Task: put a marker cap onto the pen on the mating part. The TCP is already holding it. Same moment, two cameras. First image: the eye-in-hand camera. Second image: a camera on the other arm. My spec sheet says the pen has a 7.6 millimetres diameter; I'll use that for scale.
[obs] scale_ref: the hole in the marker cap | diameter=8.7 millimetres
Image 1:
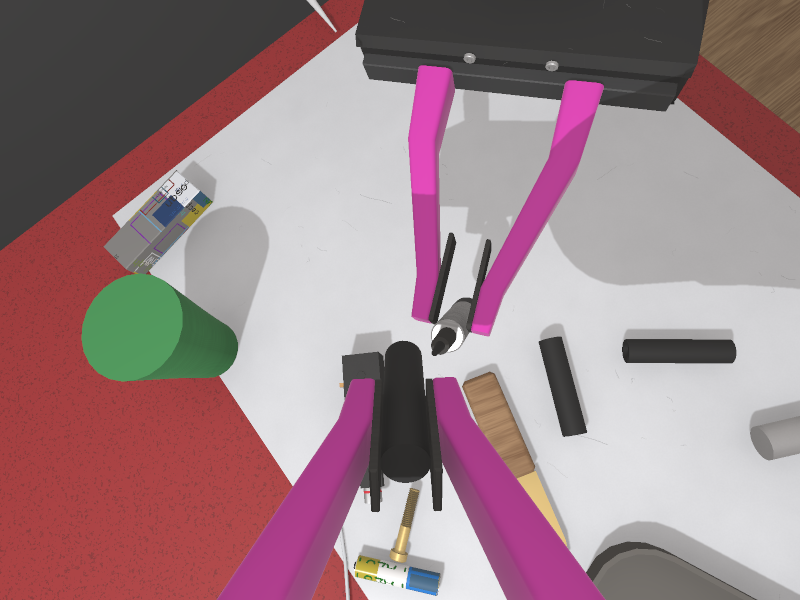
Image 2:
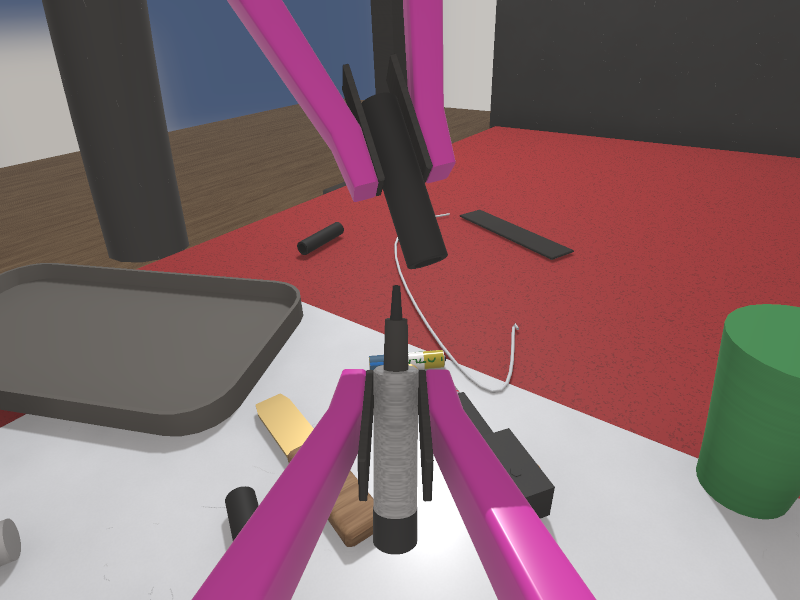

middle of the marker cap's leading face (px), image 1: [403, 356]
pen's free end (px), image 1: [434, 353]
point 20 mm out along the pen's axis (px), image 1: [421, 369]
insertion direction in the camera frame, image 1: [0.27, -0.17, 0.95]
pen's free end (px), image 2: [396, 285]
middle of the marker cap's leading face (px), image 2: [427, 262]
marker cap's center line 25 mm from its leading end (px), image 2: [403, 184]
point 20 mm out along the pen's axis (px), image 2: [396, 217]
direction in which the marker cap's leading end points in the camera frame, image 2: [0.29, 0.95, -0.10]
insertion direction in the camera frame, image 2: [-0.01, 0.99, 0.11]
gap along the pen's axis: 6.9 mm
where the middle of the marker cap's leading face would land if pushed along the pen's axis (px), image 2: [427, 285]
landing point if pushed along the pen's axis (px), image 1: [408, 351]
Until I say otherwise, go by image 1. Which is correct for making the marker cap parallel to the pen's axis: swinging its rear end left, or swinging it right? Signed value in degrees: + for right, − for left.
-15
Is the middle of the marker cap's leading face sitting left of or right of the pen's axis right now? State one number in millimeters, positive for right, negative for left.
-9.5
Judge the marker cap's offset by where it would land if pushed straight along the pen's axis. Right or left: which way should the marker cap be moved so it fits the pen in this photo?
right
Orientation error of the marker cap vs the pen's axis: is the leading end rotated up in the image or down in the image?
up
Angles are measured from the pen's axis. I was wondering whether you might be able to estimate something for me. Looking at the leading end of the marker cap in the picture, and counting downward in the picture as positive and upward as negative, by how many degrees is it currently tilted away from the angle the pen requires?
-15°
